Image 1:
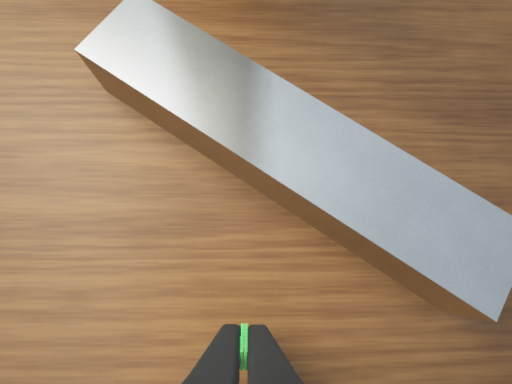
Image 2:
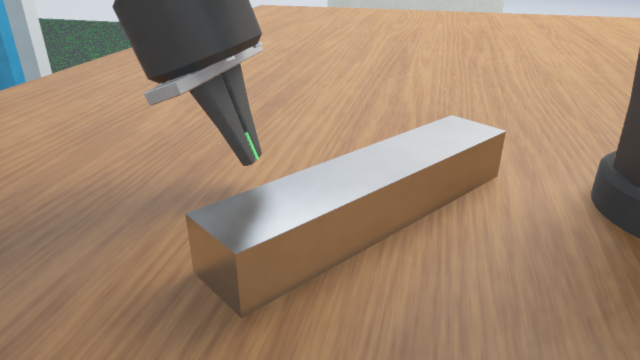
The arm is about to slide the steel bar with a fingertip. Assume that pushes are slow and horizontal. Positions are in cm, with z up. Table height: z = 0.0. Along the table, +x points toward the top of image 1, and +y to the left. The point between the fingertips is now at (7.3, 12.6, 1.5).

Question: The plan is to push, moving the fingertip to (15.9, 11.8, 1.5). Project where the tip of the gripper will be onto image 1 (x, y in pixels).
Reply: (266, 107)

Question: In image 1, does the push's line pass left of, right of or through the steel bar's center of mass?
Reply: Left of it

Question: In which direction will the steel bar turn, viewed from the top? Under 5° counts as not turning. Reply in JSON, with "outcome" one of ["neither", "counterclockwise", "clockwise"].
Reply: {"outcome": "clockwise"}

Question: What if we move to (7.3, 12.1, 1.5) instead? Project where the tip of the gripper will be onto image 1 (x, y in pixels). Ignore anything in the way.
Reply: (260, 331)

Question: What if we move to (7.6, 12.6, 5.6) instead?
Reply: (247, 351)
